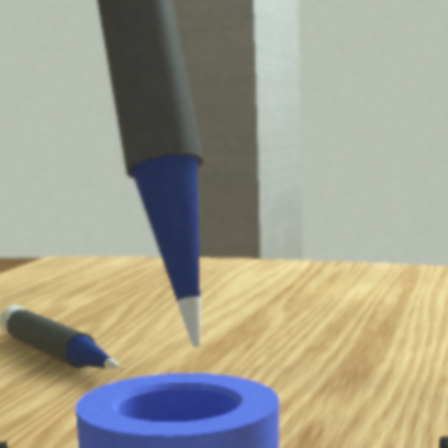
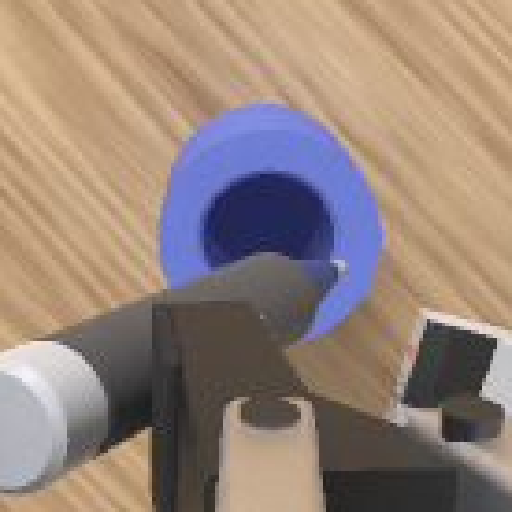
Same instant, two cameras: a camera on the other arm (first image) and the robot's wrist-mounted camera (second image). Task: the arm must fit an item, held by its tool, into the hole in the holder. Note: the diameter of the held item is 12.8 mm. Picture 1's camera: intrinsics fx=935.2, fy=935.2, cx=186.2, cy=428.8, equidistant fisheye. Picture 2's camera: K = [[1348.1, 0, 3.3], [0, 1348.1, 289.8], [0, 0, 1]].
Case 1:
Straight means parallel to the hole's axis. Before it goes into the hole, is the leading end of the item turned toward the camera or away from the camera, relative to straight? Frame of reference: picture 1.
toward
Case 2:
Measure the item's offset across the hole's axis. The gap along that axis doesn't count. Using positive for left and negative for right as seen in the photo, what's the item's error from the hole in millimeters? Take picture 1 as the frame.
-3.5 mm
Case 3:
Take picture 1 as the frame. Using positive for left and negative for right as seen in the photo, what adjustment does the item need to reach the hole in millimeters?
+3.5 mm
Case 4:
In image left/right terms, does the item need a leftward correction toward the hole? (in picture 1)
Yes
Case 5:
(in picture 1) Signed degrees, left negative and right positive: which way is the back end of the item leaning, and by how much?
-8°
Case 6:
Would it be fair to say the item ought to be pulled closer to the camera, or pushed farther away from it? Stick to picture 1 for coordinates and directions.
pushed
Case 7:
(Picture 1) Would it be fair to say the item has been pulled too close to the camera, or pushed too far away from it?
pulled
